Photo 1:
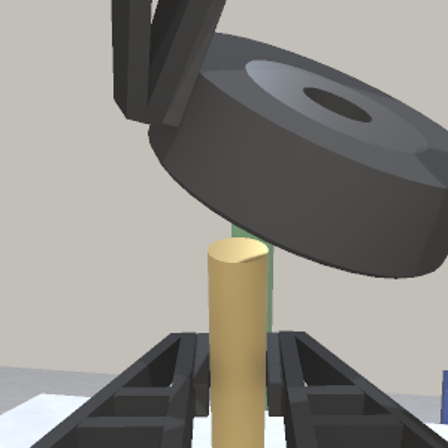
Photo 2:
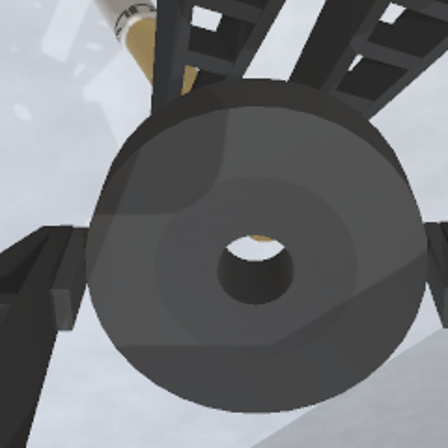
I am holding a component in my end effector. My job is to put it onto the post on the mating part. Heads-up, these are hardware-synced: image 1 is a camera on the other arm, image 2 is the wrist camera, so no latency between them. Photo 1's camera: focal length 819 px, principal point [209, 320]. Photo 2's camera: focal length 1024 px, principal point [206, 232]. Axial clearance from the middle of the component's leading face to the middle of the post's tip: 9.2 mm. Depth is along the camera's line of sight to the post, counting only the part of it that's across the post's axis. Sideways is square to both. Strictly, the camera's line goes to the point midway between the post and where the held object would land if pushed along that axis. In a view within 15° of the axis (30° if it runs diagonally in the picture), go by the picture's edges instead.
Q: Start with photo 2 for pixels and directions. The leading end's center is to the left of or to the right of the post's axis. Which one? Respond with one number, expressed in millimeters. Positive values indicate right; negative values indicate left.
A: -2.6
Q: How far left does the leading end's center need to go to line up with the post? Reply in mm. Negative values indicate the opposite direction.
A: -2.6
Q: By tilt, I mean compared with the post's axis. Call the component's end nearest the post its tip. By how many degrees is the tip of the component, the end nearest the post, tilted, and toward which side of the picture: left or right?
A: 13° to the right
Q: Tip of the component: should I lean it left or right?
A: Left.
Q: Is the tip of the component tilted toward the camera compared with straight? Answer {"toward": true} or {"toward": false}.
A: {"toward": false}
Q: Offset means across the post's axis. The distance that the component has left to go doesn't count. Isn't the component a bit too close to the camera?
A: Yes
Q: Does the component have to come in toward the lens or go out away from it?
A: out
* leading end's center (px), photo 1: [296, 191]
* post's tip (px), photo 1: [237, 249]
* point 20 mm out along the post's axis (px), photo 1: [237, 101]
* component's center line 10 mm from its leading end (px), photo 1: [330, 118]
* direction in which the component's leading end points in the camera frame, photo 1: [-0.36, 0.80, 0.49]
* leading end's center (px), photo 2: [255, 228]
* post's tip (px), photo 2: [270, 217]
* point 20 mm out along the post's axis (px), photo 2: [328, 301]
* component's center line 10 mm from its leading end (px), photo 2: [255, 263]
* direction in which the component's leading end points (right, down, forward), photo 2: [0.04, -0.42, 0.91]
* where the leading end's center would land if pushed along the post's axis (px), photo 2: [231, 192]
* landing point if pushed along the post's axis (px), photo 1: [294, 257]
